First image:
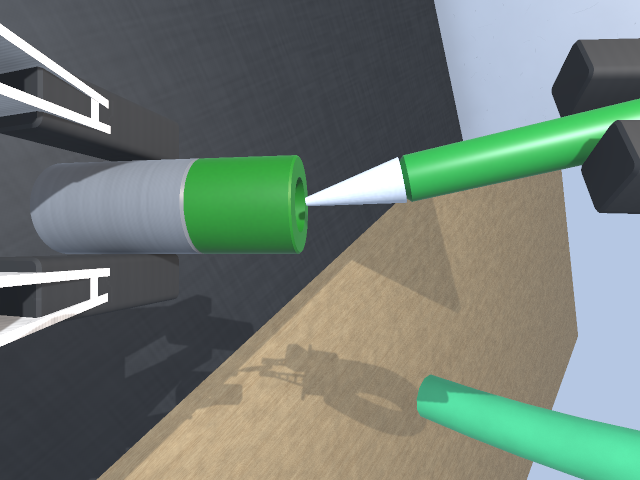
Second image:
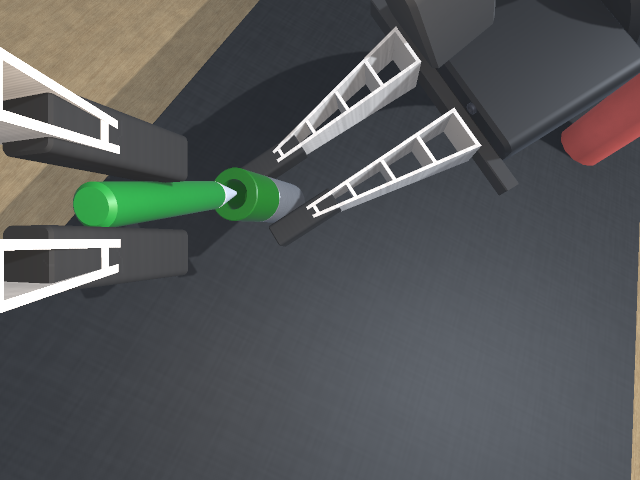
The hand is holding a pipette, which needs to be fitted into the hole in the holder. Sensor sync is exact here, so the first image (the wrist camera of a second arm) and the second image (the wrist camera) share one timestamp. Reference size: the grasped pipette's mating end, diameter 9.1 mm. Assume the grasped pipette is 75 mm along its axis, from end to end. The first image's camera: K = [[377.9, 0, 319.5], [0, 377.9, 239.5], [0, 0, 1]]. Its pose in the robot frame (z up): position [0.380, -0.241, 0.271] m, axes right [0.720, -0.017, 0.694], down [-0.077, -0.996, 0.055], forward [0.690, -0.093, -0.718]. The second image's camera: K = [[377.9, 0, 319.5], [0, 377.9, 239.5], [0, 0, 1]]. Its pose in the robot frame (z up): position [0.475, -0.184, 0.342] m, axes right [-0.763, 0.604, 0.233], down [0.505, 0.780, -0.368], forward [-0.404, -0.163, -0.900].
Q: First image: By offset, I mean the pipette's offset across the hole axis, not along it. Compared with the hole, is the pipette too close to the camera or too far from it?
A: Too close
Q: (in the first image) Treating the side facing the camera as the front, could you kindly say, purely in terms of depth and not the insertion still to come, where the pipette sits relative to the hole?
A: In front of it
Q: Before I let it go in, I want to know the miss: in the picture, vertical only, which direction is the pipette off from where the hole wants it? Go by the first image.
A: Up
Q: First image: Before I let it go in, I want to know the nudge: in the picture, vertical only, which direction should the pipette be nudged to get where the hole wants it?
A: Down
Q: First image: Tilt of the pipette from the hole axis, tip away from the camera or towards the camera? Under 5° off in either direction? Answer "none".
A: none
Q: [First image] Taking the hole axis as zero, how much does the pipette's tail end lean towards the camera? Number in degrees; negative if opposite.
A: 3
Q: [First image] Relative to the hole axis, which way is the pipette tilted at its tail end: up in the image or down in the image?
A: up
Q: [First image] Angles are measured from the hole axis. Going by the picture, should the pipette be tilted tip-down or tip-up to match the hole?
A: tip-up
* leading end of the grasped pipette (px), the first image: (306, 201)
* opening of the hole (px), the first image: (300, 205)
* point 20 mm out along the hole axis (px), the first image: (397, 203)
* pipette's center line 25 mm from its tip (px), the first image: (429, 173)
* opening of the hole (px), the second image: (233, 194)
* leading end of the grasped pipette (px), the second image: (234, 193)
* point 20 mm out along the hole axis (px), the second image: (202, 189)
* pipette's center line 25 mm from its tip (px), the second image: (206, 195)
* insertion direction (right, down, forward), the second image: [0.30, -0.03, 0.96]
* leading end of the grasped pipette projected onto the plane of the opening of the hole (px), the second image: (236, 193)
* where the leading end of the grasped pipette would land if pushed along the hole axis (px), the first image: (299, 202)
